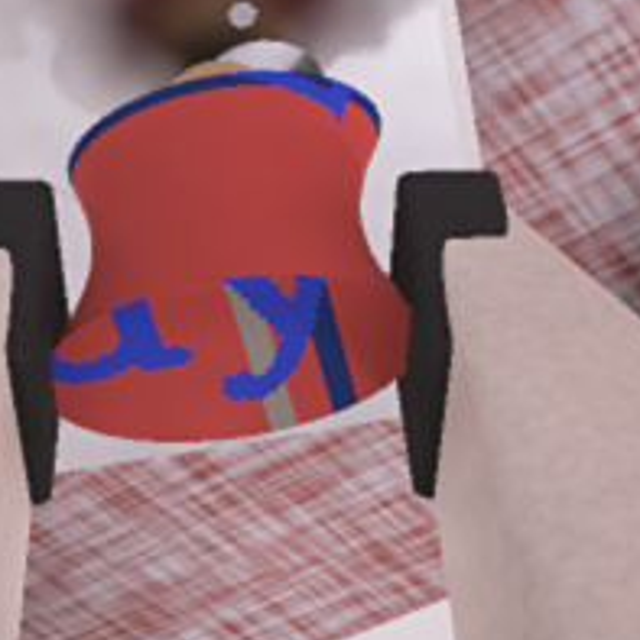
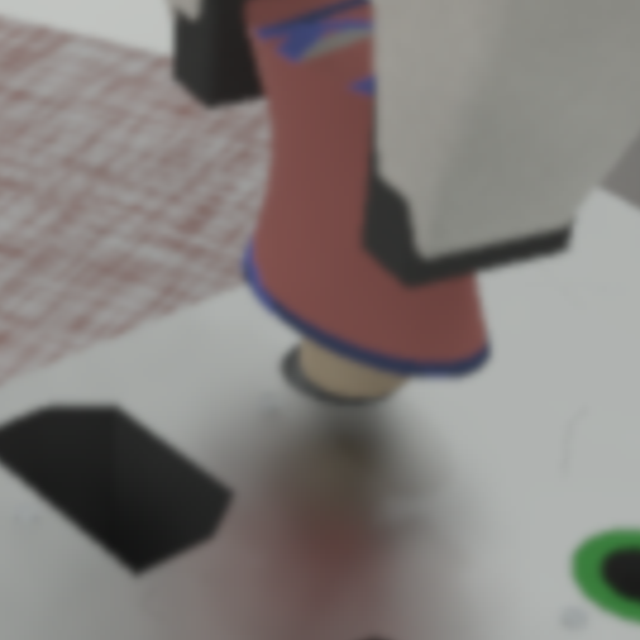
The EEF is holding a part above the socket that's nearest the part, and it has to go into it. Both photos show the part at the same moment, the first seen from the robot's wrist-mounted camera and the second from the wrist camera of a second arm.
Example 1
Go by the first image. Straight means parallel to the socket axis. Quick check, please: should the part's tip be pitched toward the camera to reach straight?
Yes
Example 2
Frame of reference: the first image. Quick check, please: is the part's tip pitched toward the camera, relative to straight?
No
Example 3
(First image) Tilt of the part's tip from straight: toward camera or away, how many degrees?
Away, 2°
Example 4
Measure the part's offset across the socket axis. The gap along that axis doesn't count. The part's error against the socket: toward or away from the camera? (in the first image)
Toward
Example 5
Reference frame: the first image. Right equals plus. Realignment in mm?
3.5 mm
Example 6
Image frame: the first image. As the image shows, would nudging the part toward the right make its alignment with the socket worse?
No
